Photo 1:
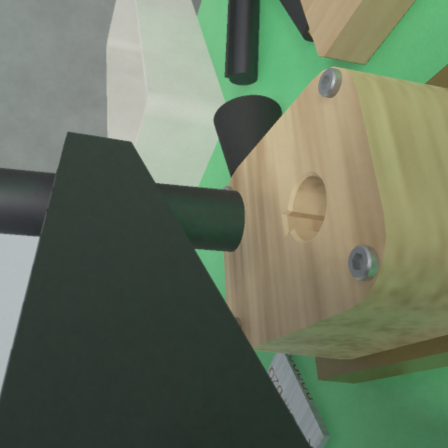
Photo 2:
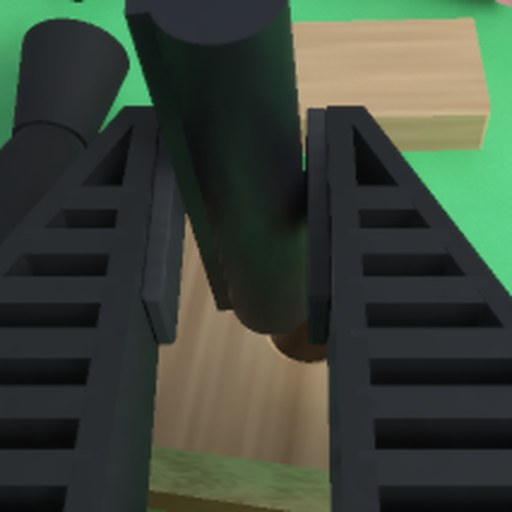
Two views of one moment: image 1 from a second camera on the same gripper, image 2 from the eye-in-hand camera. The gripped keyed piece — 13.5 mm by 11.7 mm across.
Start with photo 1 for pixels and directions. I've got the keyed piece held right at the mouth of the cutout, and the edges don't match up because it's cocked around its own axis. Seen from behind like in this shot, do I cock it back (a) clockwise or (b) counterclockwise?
a
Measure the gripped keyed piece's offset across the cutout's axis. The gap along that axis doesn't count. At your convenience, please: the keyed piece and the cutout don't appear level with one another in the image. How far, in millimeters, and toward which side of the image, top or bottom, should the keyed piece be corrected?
Toward the top, 4.5 mm
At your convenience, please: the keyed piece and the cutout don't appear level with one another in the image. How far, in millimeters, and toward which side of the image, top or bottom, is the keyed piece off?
Toward the bottom, 4.5 mm
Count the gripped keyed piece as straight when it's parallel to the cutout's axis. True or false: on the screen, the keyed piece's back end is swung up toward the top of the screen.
False
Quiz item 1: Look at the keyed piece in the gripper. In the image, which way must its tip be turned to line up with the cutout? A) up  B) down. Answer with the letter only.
B
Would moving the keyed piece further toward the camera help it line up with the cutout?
Yes
